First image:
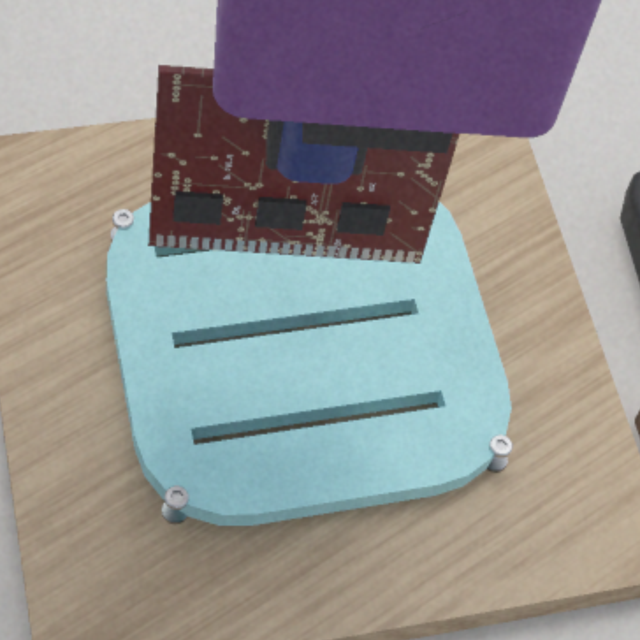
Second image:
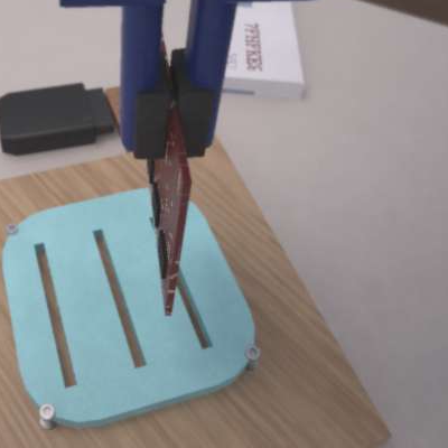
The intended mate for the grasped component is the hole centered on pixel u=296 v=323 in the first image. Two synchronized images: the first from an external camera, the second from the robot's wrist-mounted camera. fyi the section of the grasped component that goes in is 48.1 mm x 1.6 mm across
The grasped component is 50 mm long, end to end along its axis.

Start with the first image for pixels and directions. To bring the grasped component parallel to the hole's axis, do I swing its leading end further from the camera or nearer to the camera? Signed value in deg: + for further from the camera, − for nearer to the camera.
0
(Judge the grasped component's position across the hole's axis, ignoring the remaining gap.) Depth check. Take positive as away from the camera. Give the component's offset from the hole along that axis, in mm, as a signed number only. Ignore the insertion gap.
-10.9
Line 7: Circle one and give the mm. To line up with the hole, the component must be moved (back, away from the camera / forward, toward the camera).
Back, away from the camera, 10.9 mm
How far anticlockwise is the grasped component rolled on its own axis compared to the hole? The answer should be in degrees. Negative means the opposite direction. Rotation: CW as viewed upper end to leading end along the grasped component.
-13
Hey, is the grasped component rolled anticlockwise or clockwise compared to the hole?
clockwise
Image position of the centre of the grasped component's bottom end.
(285, 251)
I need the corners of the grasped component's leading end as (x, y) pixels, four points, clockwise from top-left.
(151, 239), (417, 256), (417, 264), (150, 246)
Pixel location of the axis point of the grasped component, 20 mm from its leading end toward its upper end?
(296, 187)
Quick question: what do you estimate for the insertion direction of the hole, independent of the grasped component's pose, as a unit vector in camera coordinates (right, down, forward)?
[-0.10, 0.56, 0.82]
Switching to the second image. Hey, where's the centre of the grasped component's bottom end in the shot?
(157, 230)
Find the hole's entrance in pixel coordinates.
(117, 291)
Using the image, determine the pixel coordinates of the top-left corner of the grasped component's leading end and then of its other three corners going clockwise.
(146, 164), (151, 164), (171, 314), (164, 314)
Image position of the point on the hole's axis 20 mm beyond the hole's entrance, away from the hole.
(117, 258)
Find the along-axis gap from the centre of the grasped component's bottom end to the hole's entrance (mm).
42.2 mm
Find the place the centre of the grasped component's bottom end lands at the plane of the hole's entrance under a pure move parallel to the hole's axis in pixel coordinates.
(150, 308)
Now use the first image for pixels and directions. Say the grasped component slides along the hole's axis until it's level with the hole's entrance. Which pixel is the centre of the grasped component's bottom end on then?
(264, 366)
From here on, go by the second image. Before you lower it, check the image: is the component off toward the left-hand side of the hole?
No
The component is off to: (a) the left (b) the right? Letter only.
b
